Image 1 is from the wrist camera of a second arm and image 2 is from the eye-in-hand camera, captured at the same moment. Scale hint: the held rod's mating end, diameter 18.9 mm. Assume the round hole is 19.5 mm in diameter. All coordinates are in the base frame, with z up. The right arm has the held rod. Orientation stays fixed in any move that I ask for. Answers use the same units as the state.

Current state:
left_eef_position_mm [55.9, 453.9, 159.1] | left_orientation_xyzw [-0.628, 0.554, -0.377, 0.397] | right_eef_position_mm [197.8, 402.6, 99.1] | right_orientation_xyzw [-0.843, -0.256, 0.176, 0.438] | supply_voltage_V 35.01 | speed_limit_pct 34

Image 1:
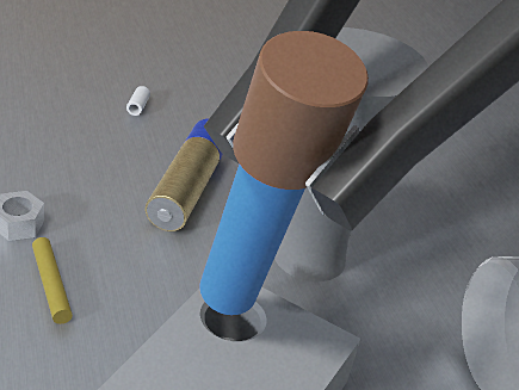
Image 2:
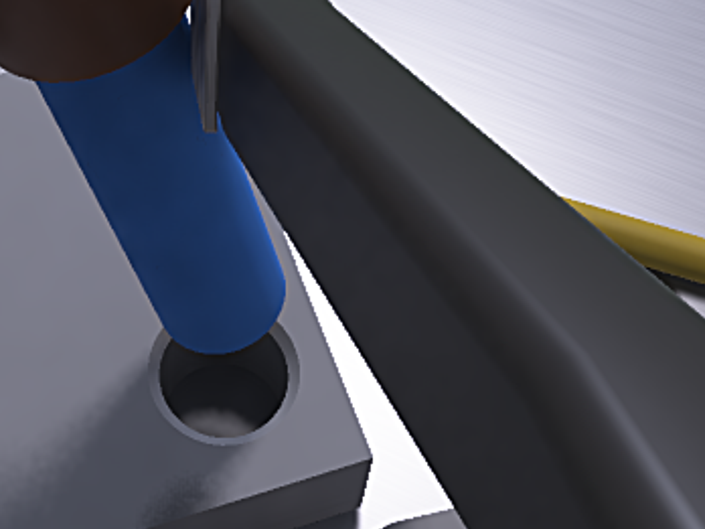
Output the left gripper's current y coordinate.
453.9 mm
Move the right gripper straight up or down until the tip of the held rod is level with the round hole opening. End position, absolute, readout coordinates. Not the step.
[197.8, 402.6, 85.2]
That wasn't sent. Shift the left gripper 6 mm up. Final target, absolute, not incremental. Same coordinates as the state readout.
[55.9, 453.9, 165.1]
